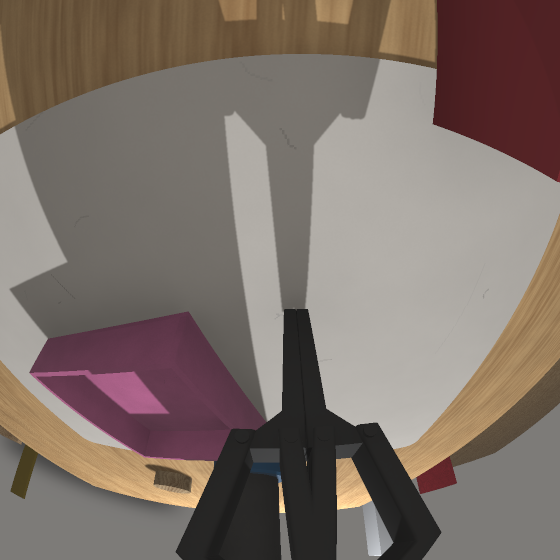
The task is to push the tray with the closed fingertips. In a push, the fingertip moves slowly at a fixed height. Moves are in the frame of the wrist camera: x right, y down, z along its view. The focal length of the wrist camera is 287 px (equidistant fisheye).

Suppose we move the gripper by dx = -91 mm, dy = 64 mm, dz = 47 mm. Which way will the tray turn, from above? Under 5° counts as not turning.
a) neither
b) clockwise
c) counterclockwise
a

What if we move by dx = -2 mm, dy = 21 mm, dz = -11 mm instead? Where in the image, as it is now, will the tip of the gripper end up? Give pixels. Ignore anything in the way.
(290, 371)
